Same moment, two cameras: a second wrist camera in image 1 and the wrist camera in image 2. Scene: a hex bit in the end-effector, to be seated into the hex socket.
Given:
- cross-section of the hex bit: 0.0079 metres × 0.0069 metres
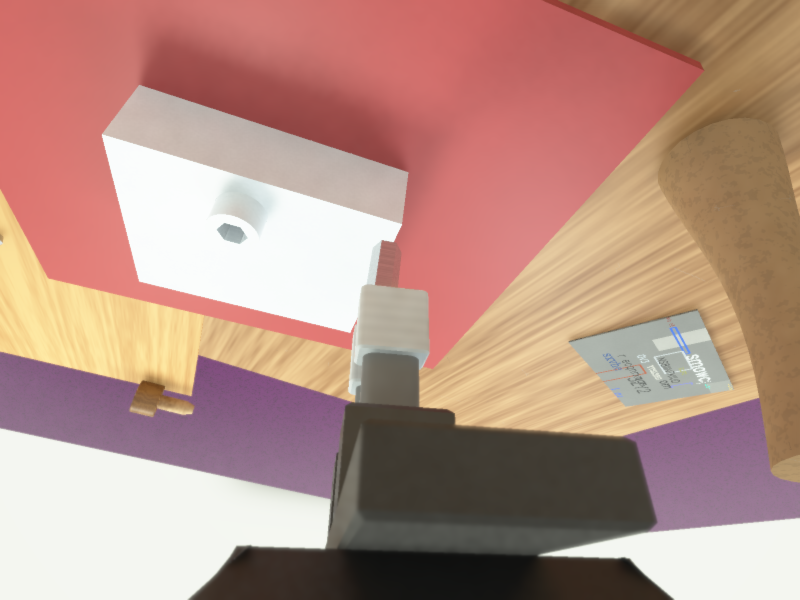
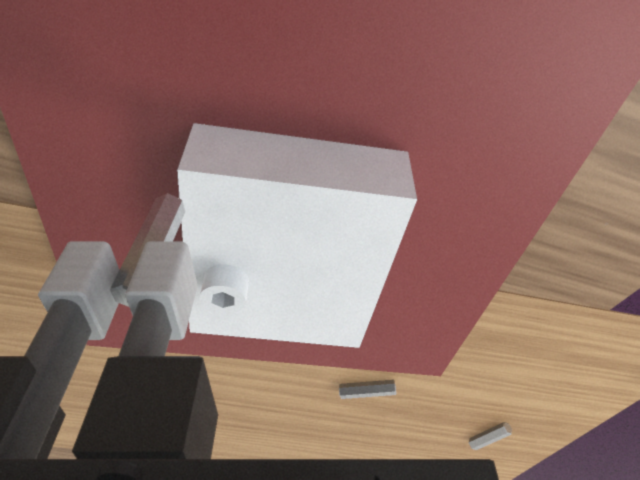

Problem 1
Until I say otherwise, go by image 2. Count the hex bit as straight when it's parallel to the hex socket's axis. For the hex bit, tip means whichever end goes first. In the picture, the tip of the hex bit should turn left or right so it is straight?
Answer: left

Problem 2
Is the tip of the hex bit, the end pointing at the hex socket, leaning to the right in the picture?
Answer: Yes

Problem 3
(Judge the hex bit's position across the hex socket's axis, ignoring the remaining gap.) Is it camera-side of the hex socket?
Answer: Yes.

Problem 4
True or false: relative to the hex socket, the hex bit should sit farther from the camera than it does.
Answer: True

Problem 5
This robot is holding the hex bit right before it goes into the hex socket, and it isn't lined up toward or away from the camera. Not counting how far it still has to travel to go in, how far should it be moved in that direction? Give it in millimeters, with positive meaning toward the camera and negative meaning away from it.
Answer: -37.9 mm

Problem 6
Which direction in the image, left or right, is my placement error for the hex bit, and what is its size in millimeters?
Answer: Left, 20.2 mm

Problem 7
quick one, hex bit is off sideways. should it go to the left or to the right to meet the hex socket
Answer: to the right

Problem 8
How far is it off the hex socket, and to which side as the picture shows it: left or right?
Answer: 20.2 mm to the left

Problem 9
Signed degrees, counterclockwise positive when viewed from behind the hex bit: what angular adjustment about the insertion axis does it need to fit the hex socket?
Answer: -9

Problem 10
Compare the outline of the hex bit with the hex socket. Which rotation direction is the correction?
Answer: Clockwise

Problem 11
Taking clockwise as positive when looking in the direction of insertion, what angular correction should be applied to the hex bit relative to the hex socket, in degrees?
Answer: 9°
